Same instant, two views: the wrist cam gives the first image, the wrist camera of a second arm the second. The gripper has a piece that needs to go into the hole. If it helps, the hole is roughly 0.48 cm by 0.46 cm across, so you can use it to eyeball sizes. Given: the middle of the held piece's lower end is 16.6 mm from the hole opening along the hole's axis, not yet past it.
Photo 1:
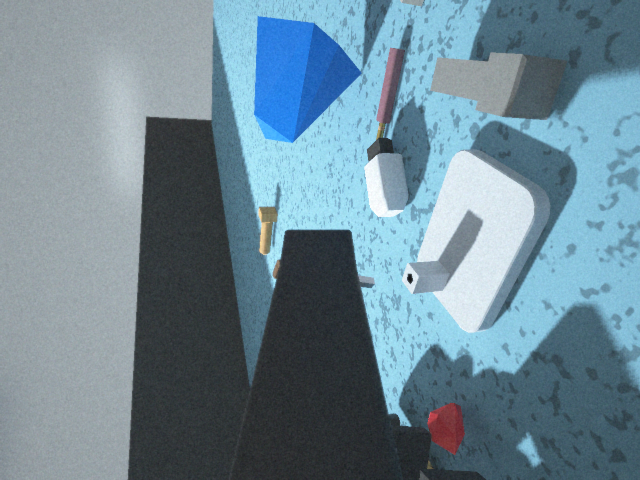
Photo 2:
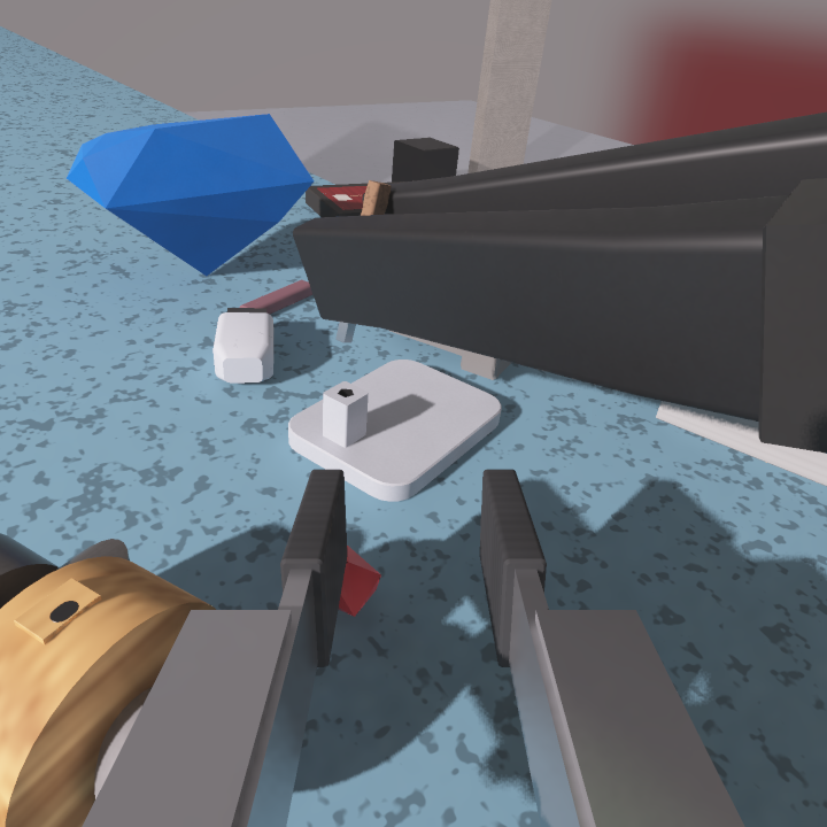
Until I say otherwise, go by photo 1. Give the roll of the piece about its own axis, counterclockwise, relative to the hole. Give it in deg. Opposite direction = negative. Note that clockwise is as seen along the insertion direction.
7

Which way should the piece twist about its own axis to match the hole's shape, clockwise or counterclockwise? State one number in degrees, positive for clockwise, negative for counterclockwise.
7

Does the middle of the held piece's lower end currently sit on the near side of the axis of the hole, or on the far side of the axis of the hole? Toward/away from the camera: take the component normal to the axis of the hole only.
far side

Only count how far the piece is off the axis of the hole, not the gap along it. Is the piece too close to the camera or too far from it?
Too far

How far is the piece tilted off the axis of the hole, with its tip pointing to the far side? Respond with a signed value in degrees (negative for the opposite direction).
11

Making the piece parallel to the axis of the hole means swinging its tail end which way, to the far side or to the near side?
far side

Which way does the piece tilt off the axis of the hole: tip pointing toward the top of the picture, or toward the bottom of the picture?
down

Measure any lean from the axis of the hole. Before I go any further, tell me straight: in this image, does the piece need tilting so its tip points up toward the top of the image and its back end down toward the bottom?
Yes
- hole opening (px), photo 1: (409, 278)
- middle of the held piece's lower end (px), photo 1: (371, 282)
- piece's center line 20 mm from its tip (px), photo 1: (328, 276)
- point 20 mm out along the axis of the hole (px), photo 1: (365, 282)
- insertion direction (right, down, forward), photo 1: [0.94, -0.05, 0.33]
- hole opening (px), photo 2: (345, 392)
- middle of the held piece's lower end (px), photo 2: (343, 340)
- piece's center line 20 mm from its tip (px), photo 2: (360, 267)
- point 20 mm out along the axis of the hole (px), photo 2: (348, 328)
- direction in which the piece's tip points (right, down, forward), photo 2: [-0.26, 0.90, 0.36]
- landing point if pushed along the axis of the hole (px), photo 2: (341, 393)
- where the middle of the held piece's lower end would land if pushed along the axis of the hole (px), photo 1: (408, 279)

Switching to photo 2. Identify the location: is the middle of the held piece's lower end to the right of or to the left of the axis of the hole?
left

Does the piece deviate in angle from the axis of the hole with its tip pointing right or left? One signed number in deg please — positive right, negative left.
-11

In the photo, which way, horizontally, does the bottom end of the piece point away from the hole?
Left
